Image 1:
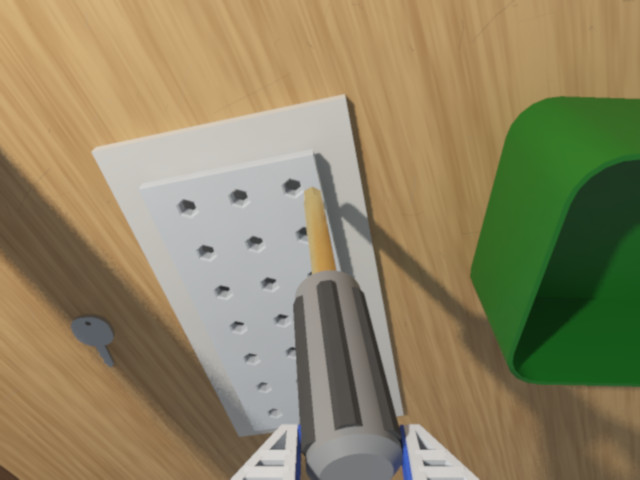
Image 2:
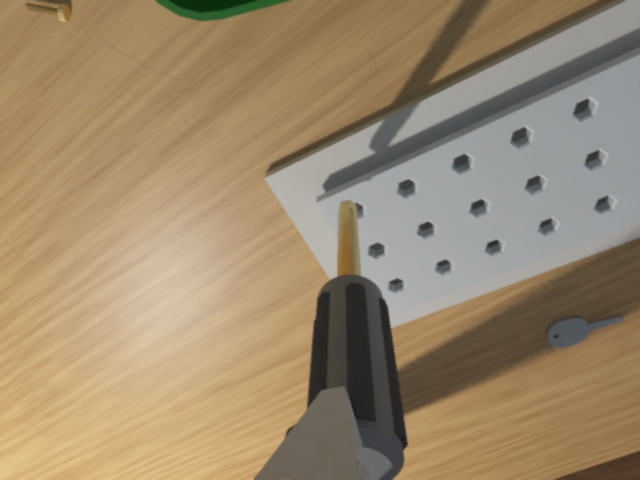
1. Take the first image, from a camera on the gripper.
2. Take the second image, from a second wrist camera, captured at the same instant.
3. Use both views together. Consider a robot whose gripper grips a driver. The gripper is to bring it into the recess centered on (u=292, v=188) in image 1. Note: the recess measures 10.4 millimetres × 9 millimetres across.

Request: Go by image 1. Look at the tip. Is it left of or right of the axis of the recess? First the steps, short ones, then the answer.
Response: Tip at (312, 194), recess at (292, 188)
Gap along the axis ≈ 11.9 mm
Pushed straight in, it lands at (312, 183)
Its miss has a component of 19.3 px right
Scale that way ≈ 1.9 px/mm
Offset = 19.3 / 1.9 = 10.2 mm
Final answer: right

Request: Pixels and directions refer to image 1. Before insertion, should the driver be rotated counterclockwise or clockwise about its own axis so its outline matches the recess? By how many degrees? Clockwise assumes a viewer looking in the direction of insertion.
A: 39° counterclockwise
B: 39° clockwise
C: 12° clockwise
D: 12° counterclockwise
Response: D

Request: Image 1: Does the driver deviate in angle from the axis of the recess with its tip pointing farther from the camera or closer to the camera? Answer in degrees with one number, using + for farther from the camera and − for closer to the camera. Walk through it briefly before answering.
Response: Tip at (312, 194)
50 mm back along its center line: (320, 249)
If it were straight, that would be at (310, 251)
The difference has a component of 2.2 px closer to the camera
At about 1.98 px/mm, that's 2.2 / 1.98 = 1.1 mm
Its tail end leans asin(1.1 / 50) = 1° that way, so its tip points farther from the camera
Final answer: 1

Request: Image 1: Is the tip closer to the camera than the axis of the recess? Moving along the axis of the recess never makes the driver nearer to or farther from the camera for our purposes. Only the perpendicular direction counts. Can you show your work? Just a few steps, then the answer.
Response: Image 1: tip at (312, 194), recess at (292, 188)
Image 2: tip at (347, 207), recess at (355, 211)
Let g be the gap along the axis, d the offset away from image 1's camera, and s the offset to the right in image 1
s ≈ 10.1 mm
In image 1 it looks 1.9 mm out along the axis: 0.46 g + 0.89 d - 0.04 s = 1.9
In image 2 it looks -2.6 mm out along the axis: 0.51 g - 0.04 d - 0.86 s = -2.6
Solving: g = 11.7 mm, d = -3.4 mm
Final answer: yes

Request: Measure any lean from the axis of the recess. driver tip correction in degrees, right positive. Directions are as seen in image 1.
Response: 5

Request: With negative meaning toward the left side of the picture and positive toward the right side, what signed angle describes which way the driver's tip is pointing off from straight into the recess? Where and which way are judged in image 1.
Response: -5°
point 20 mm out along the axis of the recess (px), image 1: (290, 207)
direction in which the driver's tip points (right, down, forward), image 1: [-0.09, -0.54, 0.84]
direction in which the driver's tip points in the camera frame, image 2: [0.04, -0.49, 0.87]
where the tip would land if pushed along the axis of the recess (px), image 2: (346, 196)

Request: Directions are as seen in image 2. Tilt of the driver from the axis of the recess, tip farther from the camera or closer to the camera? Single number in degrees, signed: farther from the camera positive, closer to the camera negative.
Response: 5
